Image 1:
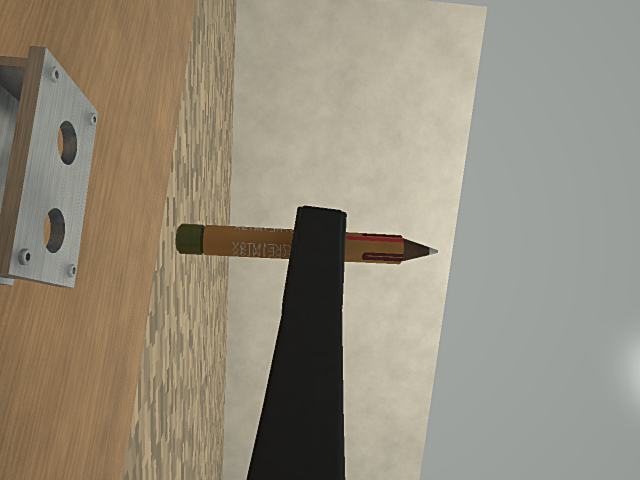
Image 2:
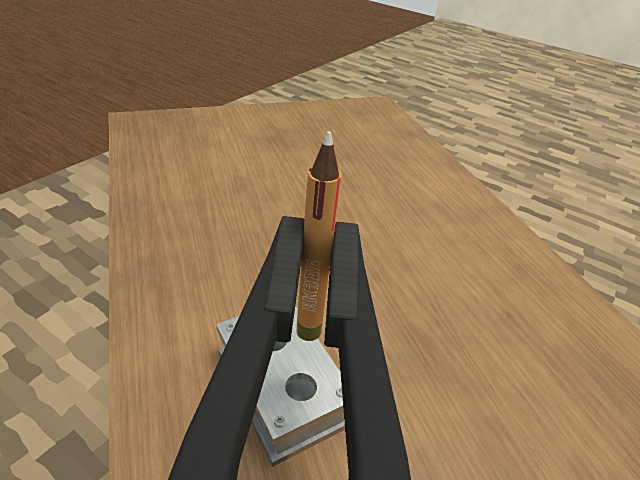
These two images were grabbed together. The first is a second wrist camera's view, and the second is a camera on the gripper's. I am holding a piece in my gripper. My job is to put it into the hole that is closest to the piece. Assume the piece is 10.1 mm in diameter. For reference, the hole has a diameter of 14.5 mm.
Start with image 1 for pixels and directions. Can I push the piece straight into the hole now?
Yes. It's lined up and straight, so slide it straight in.
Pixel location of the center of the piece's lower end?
(178, 238)
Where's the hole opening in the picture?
(54, 230)
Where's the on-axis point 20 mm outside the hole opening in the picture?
(119, 233)
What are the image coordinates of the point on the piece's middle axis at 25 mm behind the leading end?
(255, 242)
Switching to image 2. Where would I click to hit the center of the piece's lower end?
(308, 332)
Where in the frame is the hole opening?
(301, 386)
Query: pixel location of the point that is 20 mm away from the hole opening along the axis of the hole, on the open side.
(303, 360)
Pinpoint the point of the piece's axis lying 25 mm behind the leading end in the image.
(313, 288)
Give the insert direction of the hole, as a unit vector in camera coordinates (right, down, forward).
[-0.08, 0.77, 0.64]
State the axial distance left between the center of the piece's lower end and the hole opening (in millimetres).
38
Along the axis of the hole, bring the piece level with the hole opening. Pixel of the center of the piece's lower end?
(302, 386)
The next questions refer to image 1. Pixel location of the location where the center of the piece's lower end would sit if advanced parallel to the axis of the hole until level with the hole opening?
(55, 232)
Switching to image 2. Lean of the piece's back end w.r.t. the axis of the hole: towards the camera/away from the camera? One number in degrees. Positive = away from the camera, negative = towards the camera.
0
